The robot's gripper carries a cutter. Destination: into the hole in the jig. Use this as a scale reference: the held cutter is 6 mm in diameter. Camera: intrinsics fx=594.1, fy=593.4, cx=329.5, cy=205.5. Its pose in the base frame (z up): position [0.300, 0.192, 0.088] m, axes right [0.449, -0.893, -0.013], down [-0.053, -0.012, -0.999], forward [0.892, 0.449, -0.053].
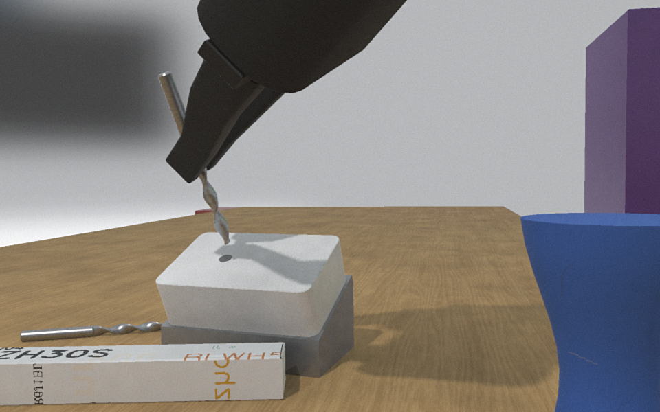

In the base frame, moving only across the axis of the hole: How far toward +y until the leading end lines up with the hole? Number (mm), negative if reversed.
4
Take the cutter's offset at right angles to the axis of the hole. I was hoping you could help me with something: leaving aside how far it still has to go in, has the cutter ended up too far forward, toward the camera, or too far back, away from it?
forward
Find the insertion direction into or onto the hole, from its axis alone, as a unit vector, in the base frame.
[0.40, 0.05, -0.91]
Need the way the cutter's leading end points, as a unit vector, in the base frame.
[0.41, -0.07, -0.91]
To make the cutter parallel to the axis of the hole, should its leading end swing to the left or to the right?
Left
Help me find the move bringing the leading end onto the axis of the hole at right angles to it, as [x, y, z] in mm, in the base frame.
[0.2, 3.8, 0.3]
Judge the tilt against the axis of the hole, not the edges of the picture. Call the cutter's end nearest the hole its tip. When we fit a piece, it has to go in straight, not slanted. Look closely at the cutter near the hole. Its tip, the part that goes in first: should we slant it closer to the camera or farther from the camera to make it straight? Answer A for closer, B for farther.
B
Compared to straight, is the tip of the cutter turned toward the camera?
Yes
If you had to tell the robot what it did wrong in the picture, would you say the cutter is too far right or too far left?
I'd say it's too far right.
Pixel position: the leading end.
(227, 241)
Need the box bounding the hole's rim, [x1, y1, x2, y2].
[218, 254, 232, 261]
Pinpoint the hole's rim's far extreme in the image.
(224, 255)
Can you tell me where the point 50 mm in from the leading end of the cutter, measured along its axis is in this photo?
(190, 142)
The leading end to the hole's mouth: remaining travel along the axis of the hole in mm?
10 mm
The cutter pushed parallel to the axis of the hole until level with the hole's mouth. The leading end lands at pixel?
(231, 259)
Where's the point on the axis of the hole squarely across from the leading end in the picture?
(220, 240)
